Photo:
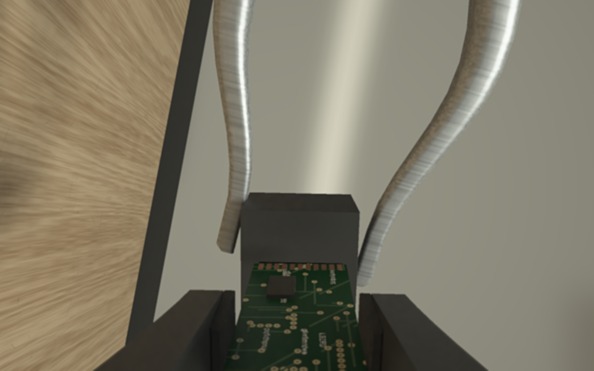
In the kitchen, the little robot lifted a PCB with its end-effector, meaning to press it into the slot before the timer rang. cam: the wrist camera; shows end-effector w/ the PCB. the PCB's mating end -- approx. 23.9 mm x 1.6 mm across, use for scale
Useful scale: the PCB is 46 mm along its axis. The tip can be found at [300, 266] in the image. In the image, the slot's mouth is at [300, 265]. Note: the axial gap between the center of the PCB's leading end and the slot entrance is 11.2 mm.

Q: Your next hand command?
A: Swing the PCB's rear end 2° closer to the camera, pivoting on its tip. Move the PCB 4 mm farther from the camera. Then slide it straight in.
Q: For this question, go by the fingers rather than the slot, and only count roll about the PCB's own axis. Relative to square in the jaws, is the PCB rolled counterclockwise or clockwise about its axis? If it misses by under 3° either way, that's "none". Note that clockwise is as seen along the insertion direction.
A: none
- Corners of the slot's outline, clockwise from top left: [257, 261], [342, 263], [342, 269], [257, 267]
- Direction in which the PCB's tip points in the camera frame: [0.03, -0.23, 0.97]
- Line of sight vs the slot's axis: 20°
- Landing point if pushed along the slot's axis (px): [300, 252]
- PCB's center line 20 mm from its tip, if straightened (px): [299, 298]
